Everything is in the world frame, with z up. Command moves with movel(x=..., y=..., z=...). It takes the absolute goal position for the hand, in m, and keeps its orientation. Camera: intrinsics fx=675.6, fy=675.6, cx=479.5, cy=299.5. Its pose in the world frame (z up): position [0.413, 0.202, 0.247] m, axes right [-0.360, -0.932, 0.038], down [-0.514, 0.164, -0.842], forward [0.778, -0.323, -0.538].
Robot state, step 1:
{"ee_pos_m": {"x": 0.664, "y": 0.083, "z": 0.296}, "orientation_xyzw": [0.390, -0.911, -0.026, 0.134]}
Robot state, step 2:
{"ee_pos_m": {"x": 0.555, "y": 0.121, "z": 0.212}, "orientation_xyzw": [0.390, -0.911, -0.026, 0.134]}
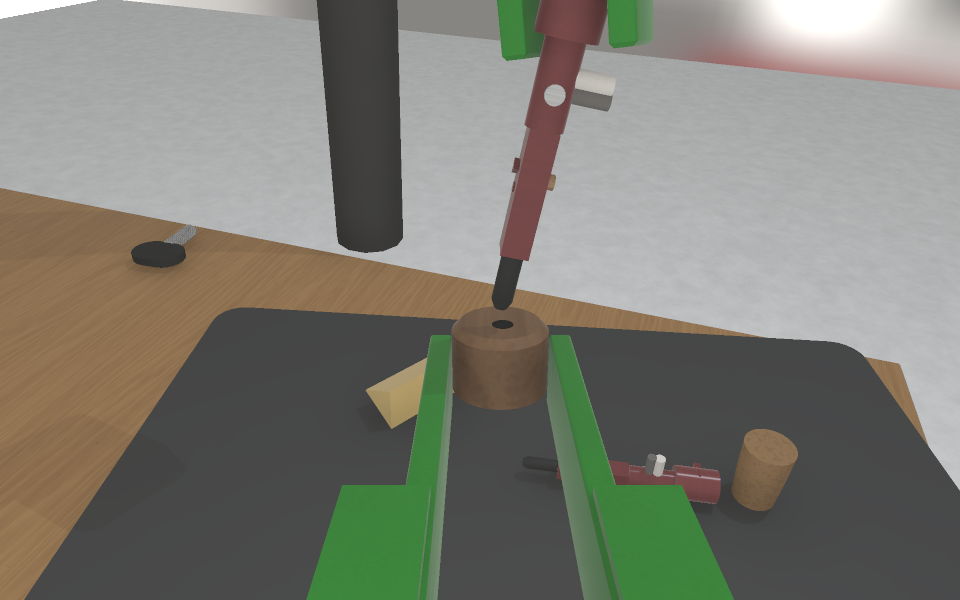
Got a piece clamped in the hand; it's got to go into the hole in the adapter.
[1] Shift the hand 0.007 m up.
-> movel(x=0.555, y=0.121, z=0.219)
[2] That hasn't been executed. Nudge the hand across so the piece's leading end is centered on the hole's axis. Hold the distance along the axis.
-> movel(x=0.558, y=0.119, z=0.211)
